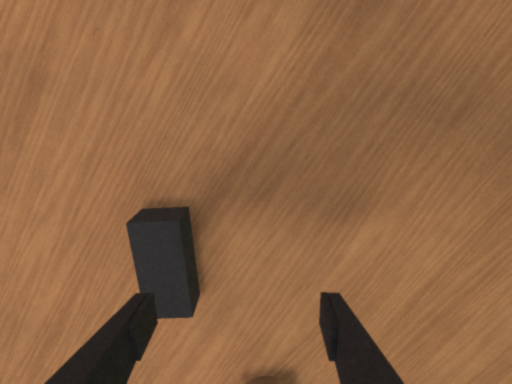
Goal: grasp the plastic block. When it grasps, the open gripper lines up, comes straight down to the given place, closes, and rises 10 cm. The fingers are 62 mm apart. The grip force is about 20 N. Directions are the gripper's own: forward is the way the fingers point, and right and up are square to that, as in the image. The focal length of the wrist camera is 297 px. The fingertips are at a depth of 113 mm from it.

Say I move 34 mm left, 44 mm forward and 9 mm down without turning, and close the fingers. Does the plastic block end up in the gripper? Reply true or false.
true

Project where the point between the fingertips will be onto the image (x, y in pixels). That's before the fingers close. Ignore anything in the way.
(180, 266)

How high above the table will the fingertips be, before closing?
14 mm
